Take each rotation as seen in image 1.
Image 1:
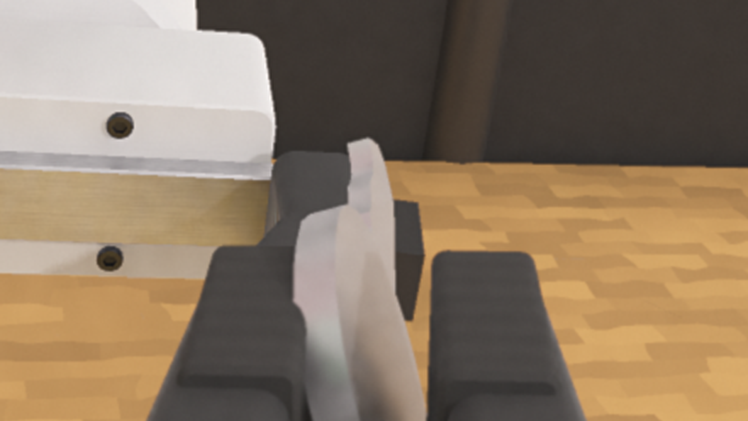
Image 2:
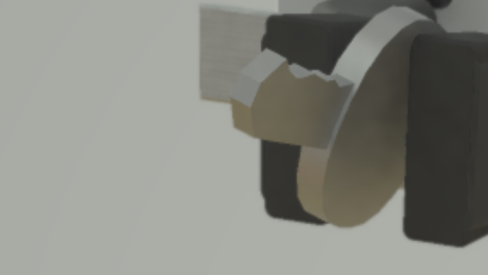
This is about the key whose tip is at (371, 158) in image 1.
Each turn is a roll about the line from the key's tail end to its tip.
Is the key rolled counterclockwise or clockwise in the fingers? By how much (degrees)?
19 degrees counterclockwise
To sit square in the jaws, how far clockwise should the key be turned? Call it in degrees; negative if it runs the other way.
19
